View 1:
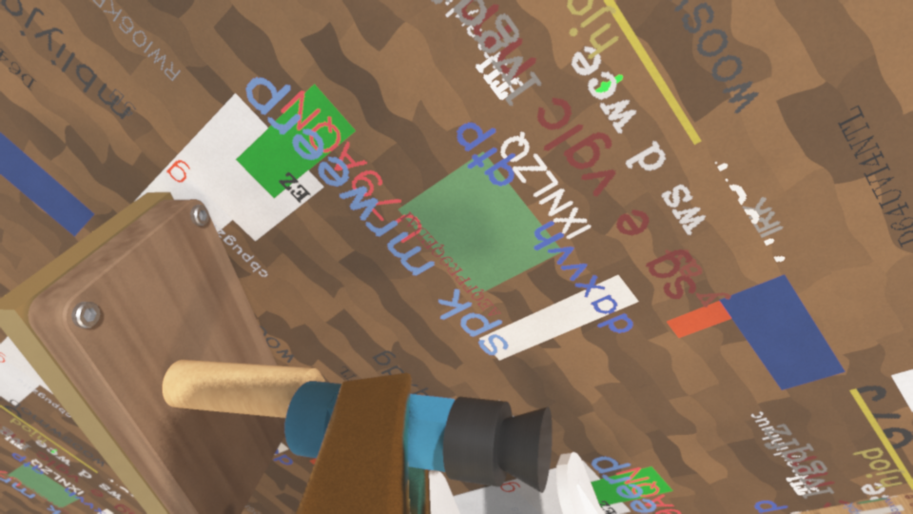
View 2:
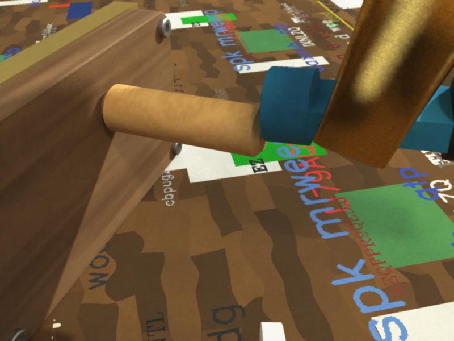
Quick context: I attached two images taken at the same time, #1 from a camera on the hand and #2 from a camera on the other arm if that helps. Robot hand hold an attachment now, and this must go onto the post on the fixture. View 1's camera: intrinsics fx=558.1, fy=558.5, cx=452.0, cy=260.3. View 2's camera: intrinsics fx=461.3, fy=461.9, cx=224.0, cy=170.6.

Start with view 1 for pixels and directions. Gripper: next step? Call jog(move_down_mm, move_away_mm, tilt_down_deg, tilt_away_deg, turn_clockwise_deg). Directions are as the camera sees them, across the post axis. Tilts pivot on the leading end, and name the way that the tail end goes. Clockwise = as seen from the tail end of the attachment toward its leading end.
jog(-6.4, 5.9, -2, 3, 0)
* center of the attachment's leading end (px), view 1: (306, 417)
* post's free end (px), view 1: (317, 394)
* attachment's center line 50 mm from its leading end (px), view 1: (482, 440)
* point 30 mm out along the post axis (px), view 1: (417, 402)
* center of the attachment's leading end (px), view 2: (269, 104)
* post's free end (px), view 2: (265, 132)
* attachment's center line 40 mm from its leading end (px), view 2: (433, 117)
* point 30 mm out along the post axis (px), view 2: (378, 152)
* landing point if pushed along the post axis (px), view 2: (266, 103)
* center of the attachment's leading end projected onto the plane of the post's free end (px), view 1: (303, 417)
